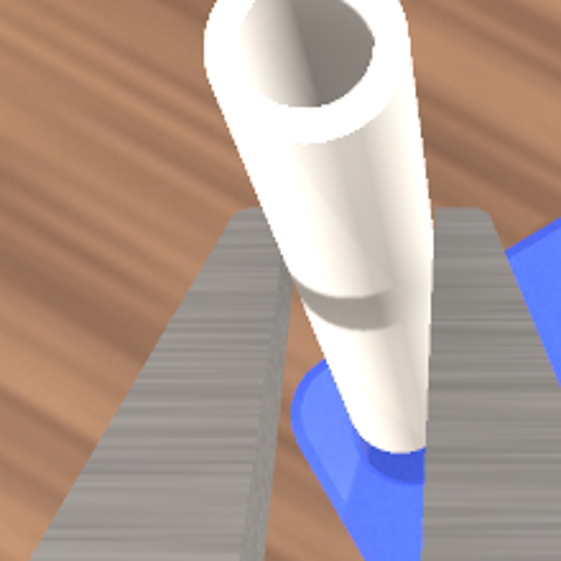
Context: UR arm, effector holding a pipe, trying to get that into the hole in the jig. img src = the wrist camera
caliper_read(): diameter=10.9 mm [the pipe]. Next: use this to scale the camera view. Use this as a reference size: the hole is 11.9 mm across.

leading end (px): [400, 399]
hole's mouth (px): [409, 427]
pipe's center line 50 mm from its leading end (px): [374, 301]
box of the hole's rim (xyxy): [357, 374, 462, 480]
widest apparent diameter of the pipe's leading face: 106 px
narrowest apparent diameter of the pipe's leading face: 104 px
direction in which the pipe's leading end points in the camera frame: [0.02, 0.33, 0.94]
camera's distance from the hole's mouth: 25.3 cm
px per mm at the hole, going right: 8.9
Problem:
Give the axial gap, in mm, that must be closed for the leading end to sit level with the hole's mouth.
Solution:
Hard to tell when looking along the axis: about 13 to 40 mm. A side view would help.
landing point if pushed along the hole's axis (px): [408, 429]
